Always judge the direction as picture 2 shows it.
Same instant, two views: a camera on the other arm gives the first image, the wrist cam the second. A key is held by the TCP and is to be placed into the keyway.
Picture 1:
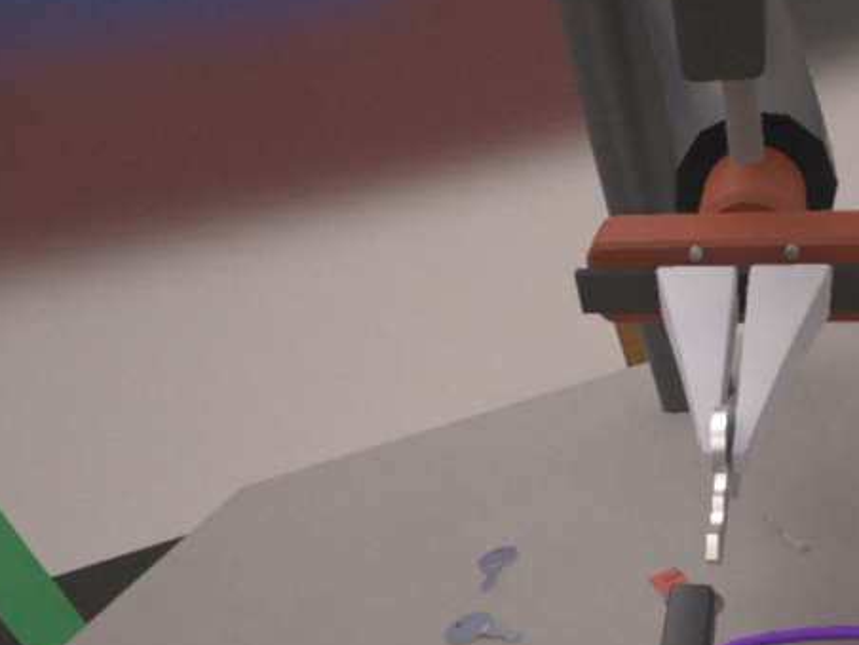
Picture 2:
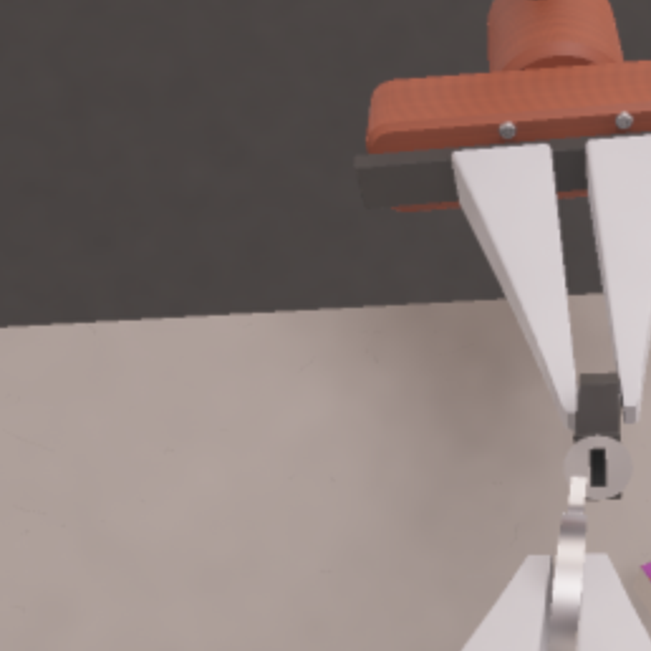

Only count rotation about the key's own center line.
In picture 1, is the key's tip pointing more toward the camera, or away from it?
toward
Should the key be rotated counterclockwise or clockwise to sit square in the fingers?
counterclockwise
